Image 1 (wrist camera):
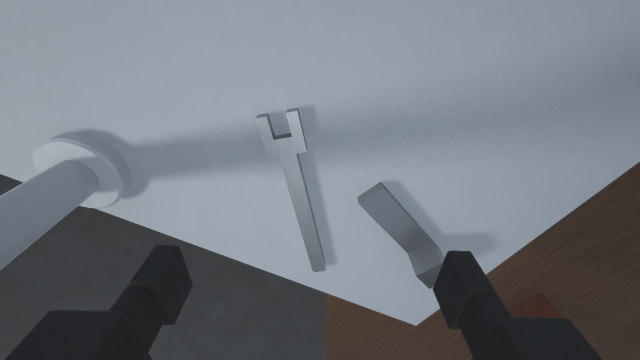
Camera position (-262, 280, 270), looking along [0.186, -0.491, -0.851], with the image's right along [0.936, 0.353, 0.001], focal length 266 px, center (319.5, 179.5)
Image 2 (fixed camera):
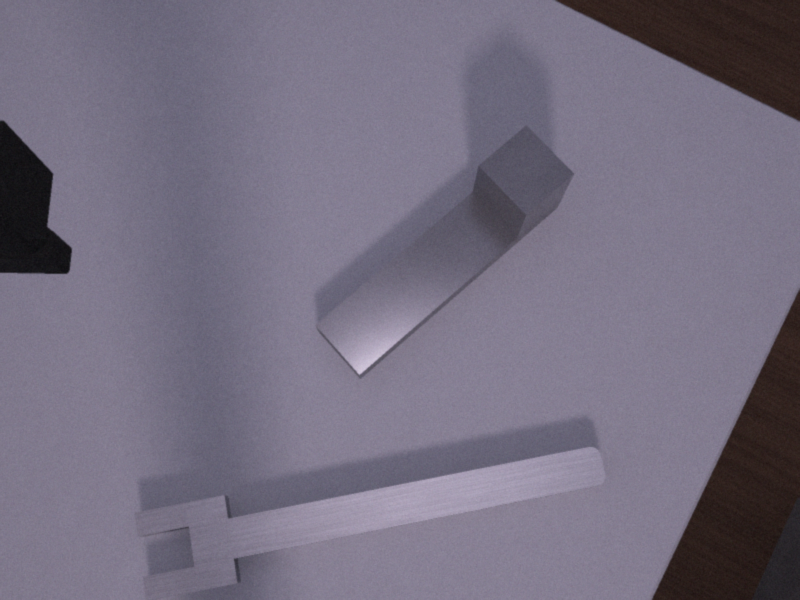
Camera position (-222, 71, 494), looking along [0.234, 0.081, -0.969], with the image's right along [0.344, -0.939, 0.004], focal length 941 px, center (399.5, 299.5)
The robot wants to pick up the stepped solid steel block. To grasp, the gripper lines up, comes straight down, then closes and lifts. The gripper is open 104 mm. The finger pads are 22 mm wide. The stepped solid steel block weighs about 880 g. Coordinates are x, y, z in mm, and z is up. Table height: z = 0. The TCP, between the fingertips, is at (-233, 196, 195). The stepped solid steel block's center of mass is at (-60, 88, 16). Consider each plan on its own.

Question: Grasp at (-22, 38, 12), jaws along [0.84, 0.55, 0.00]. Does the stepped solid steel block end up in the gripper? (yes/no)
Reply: no

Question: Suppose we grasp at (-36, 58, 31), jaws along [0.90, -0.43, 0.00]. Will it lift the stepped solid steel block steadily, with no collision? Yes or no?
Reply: Yes

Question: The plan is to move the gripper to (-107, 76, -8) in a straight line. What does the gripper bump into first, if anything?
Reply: The stepped solid steel block
